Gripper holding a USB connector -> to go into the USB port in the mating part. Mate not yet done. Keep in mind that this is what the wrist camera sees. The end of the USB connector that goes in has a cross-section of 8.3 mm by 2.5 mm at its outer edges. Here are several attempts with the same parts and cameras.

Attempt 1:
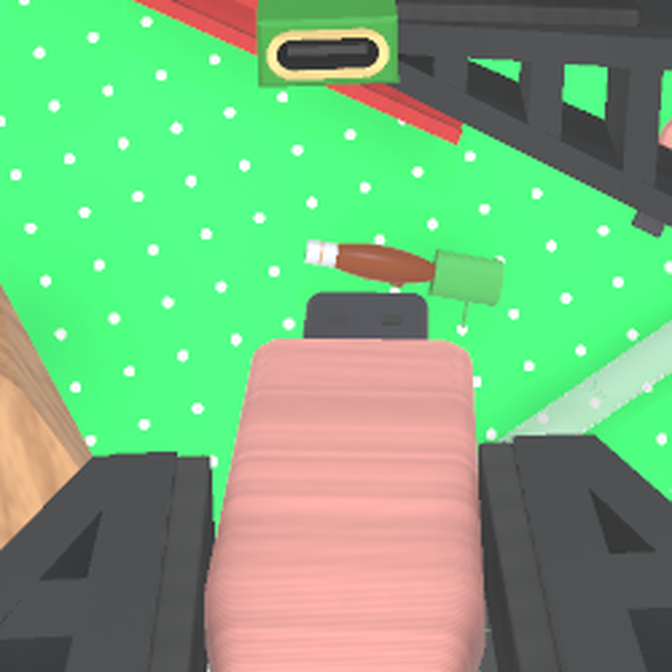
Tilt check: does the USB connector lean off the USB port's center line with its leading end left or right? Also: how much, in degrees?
right, 5°
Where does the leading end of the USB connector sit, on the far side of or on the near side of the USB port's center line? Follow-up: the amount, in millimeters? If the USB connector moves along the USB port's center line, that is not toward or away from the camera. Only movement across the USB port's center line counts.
far side, 9 mm
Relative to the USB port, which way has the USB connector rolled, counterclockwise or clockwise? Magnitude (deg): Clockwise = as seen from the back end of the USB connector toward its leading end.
0°
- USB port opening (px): (327, 54)
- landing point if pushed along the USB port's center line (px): (355, 149)
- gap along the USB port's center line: 23 mm

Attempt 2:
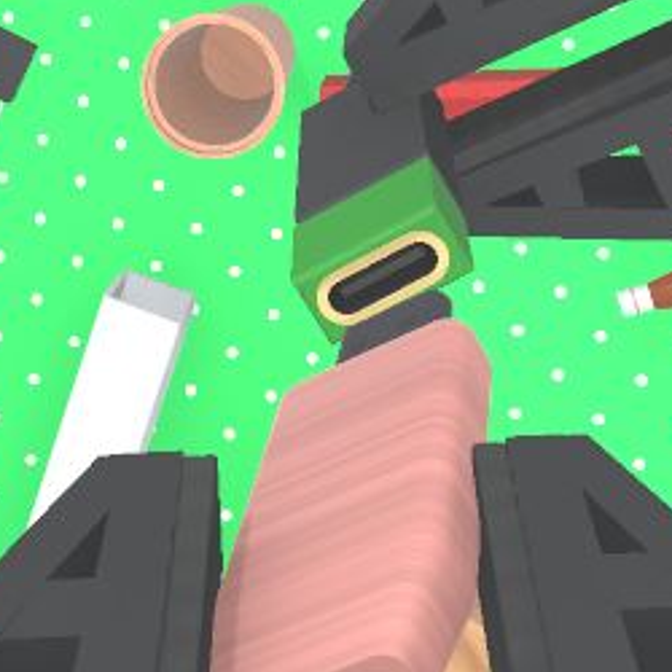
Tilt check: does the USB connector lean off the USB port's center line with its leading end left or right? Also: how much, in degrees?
right, 9°
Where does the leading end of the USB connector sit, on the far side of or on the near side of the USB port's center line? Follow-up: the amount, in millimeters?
far side, 1 mm
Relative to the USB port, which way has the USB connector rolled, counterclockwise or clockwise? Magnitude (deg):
0°
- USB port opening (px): (382, 278)
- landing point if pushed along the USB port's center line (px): (395, 290)
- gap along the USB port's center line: 4 mm

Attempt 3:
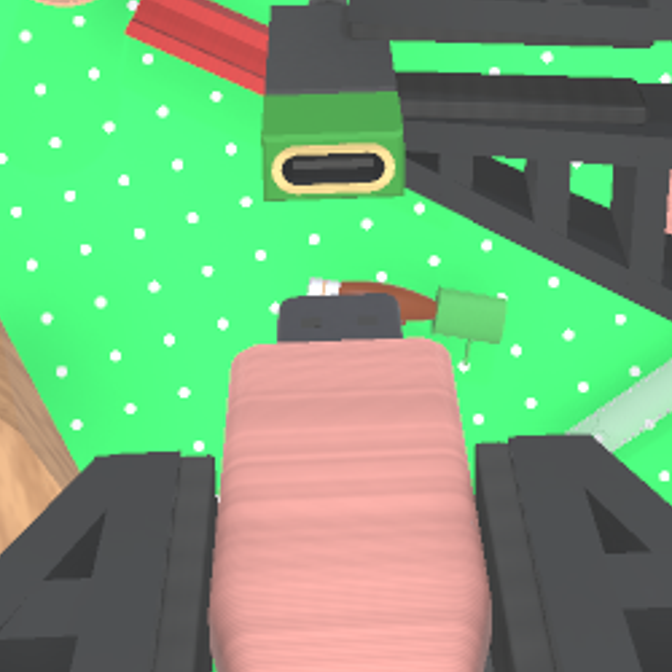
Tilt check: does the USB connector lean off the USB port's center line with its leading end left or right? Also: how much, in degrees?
0°
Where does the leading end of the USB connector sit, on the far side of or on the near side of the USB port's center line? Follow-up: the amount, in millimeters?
0 mm
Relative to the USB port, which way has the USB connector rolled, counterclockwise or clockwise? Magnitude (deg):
0°
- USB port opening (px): (333, 168)
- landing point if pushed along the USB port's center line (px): (333, 168)
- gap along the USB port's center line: 20 mm

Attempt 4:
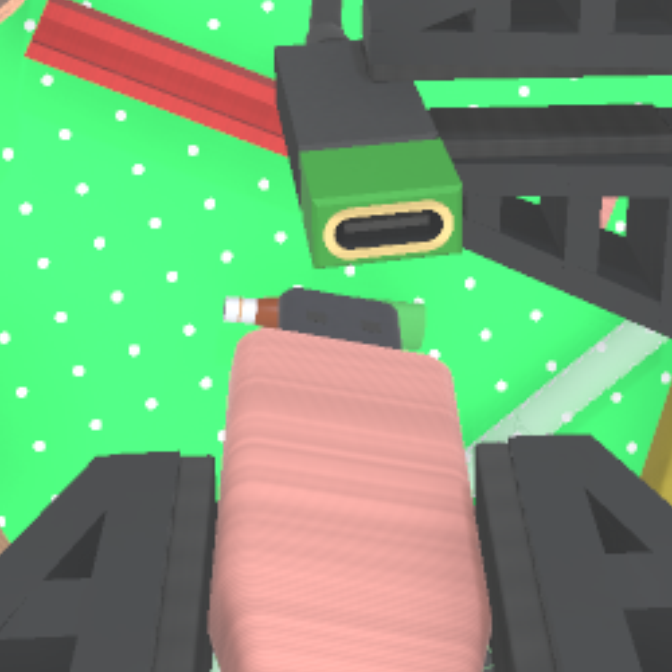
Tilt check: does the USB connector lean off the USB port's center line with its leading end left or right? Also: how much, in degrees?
right, 7°
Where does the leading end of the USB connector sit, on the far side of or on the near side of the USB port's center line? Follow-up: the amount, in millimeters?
near side, 2 mm
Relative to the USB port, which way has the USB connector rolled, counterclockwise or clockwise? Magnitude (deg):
clockwise, 13°
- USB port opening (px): (389, 229)
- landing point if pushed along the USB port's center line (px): (317, 223)
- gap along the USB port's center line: 11 mm

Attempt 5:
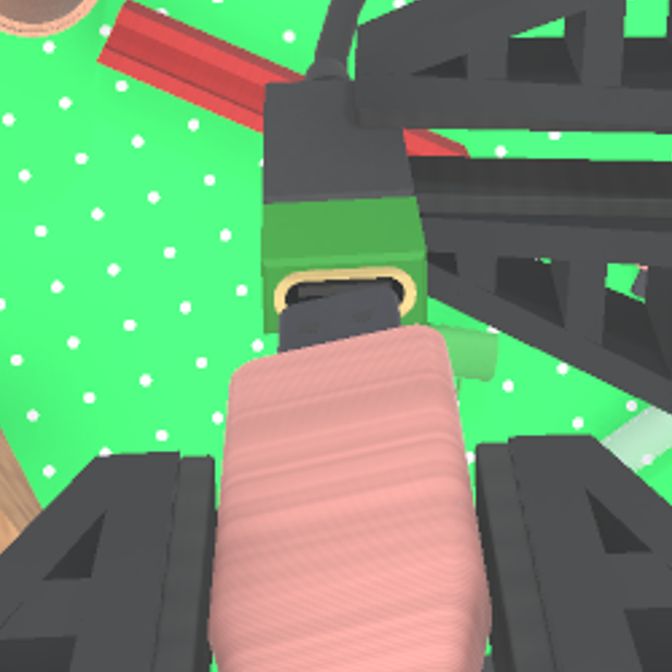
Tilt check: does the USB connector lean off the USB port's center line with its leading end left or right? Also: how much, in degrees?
right, 1°
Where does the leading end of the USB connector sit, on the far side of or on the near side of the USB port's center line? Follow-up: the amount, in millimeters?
near side, 1 mm
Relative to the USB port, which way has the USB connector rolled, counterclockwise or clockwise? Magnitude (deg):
counterclockwise, 11°
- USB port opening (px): (345, 296)
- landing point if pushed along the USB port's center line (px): (336, 279)
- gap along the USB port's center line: 3 mm

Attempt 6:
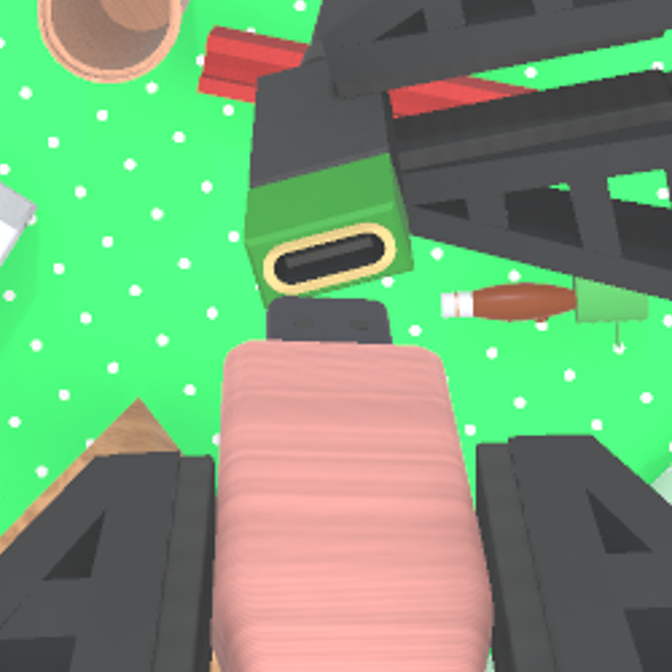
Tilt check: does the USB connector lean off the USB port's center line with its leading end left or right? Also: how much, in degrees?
left, 2°
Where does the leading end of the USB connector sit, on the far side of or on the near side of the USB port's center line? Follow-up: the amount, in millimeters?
near side, 1 mm
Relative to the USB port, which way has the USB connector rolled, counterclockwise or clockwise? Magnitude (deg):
clockwise, 20°
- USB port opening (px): (329, 258)
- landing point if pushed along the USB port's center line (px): (325, 243)
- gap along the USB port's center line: 9 mm

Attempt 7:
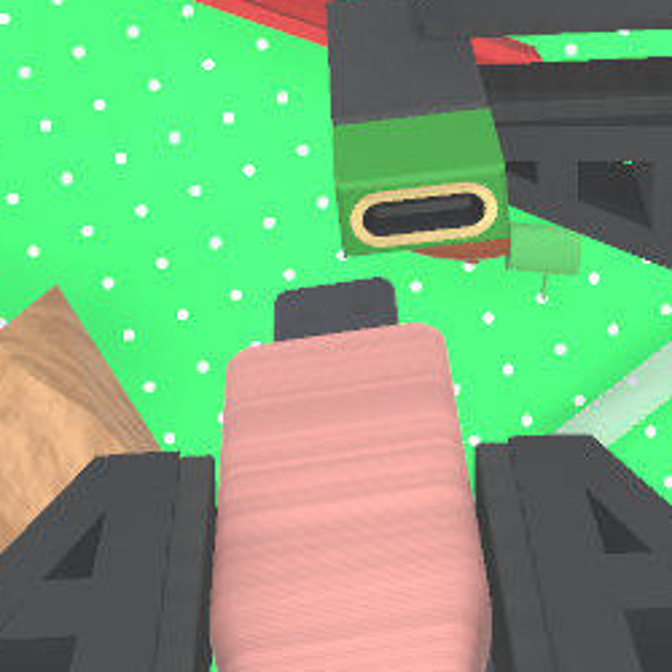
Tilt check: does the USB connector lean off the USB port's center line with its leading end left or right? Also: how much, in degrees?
0°
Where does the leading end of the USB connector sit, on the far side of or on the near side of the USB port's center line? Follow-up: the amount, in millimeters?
far side, 4 mm
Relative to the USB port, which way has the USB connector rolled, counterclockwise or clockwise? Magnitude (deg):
counterclockwise, 2°
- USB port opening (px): (424, 214)
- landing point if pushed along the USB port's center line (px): (333, 277)
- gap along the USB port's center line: 2 mm

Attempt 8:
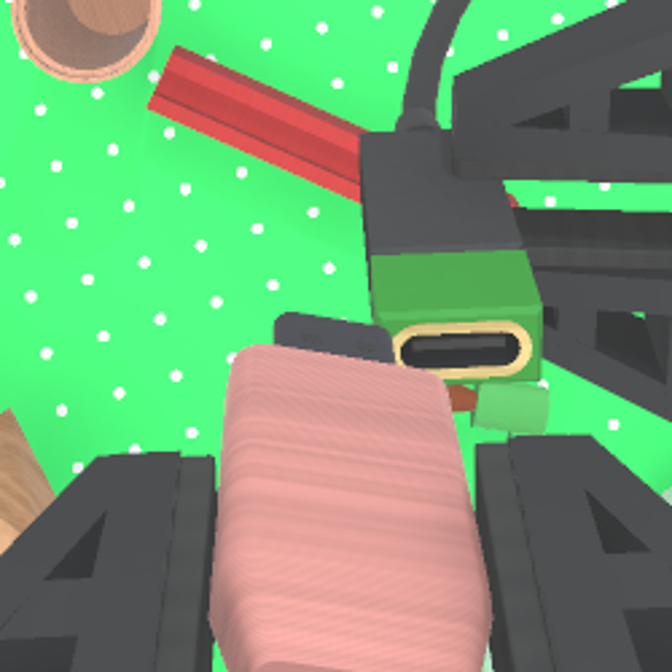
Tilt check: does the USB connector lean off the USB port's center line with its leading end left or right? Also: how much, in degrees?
left, 1°
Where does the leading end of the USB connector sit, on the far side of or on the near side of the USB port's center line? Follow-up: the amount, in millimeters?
near side, 4 mm
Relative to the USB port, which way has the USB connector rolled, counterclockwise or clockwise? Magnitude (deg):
clockwise, 13°
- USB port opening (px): (460, 350)
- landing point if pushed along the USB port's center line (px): (331, 316)
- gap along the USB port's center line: 2 mm
